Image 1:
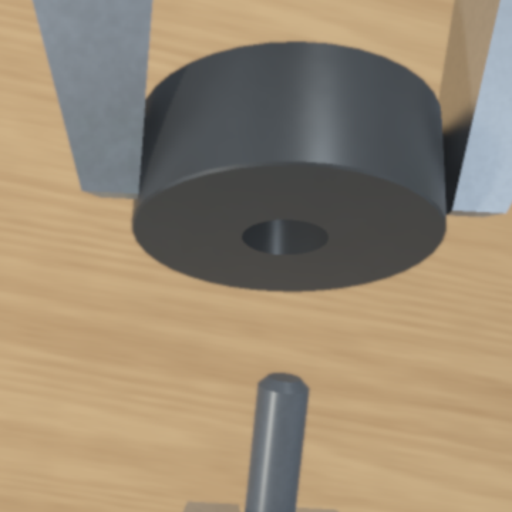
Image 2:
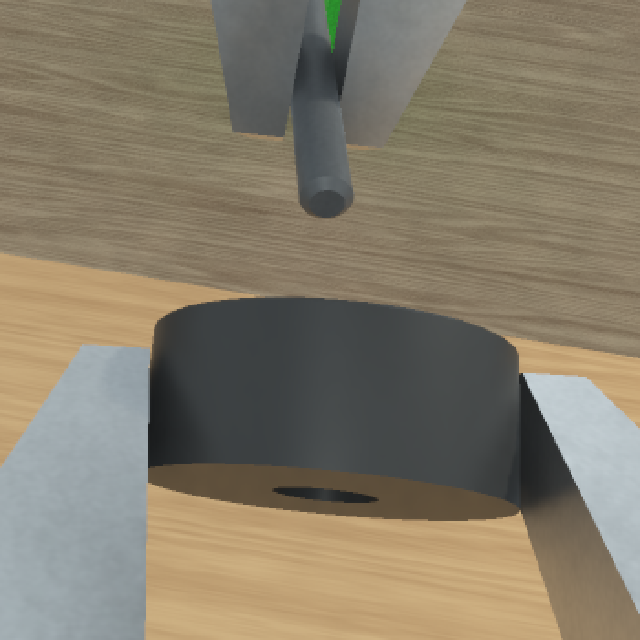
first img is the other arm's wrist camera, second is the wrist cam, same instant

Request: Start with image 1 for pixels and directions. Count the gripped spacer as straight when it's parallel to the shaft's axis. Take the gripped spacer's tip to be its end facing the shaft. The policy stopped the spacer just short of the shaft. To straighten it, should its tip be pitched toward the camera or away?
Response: Its tip should be pitched away from the camera.

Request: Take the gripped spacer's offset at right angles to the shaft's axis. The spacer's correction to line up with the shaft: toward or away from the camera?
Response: Toward

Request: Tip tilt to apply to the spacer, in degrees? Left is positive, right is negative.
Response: +4.6°

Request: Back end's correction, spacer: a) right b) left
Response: a

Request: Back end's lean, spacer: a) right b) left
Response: b

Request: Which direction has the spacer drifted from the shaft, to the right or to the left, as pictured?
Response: It has drifted to the left.

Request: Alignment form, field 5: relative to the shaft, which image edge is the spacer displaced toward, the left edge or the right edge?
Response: Left edge

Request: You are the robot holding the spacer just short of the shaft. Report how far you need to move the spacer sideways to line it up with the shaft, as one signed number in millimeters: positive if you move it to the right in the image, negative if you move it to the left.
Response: +1.7 mm
